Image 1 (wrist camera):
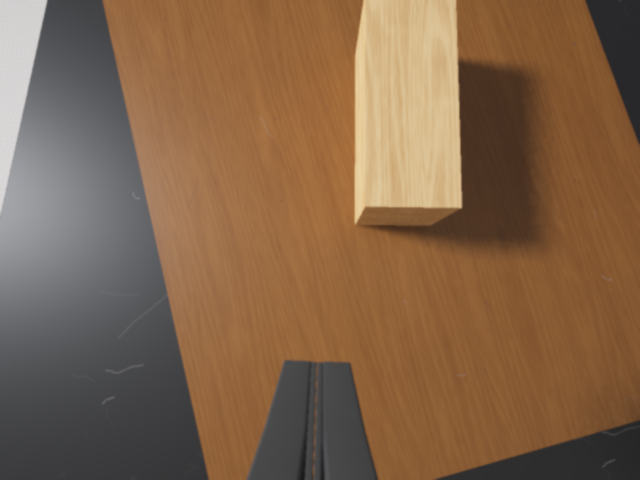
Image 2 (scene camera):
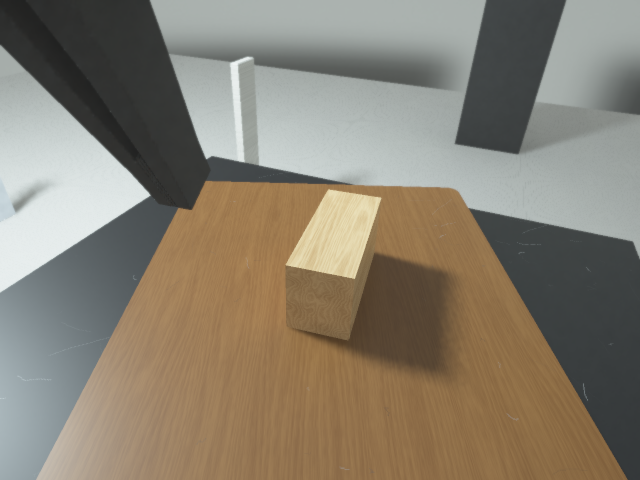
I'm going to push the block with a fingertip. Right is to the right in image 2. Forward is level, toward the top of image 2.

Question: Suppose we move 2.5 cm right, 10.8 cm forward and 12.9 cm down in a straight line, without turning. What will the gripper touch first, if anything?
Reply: Nothing
